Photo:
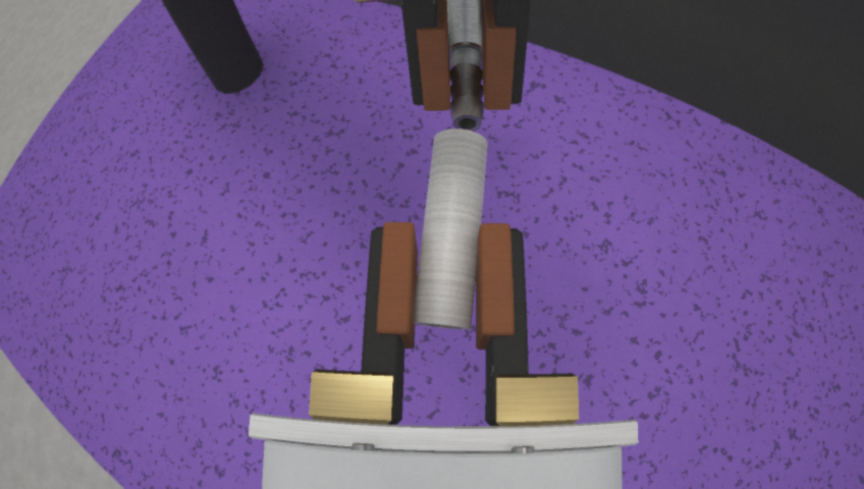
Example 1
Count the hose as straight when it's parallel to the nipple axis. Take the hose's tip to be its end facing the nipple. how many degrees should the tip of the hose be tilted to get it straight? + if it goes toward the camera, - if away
-9°
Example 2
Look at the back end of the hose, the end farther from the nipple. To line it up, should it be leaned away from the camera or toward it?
Toward it
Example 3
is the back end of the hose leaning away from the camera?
yes
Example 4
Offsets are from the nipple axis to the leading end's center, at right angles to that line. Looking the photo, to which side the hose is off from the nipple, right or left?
Left
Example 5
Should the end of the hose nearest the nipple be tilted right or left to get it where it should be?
left
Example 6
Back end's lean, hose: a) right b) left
b
